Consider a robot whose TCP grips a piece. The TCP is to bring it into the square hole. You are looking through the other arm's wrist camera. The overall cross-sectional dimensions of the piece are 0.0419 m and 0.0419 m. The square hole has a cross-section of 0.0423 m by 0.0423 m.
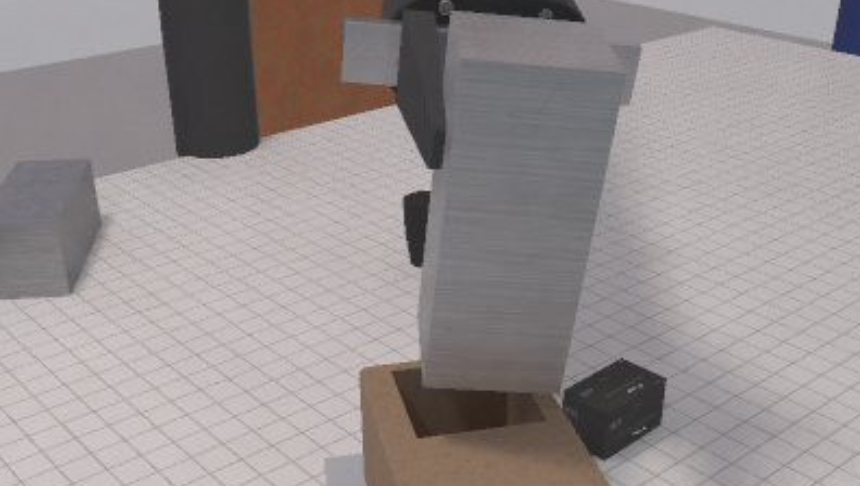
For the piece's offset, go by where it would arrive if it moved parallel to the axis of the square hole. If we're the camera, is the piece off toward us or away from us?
toward us
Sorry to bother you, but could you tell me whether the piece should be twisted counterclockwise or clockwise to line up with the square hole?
Counterclockwise
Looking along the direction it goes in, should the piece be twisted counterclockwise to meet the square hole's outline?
Yes.
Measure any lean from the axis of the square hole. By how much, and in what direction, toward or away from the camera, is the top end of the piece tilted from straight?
3° toward the camera
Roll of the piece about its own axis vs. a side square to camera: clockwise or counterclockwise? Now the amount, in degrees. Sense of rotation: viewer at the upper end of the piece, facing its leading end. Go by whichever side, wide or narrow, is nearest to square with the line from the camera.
counterclockwise, 10°
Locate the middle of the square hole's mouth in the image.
(465, 395)
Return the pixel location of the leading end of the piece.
(485, 352)
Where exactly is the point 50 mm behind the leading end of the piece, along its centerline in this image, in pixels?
(507, 210)
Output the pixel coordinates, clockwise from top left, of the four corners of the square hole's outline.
(390, 371), (509, 356), (547, 420), (417, 438)
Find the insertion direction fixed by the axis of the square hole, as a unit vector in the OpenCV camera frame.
[0.00, 0.86, 0.51]
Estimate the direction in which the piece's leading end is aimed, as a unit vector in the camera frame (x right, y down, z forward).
[-0.11, 0.82, 0.56]
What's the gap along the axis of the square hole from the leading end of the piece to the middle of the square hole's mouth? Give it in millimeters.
18.1 mm
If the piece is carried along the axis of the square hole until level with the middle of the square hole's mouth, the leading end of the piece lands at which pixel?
(484, 400)
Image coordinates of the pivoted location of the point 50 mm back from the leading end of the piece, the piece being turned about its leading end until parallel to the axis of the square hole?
(488, 205)
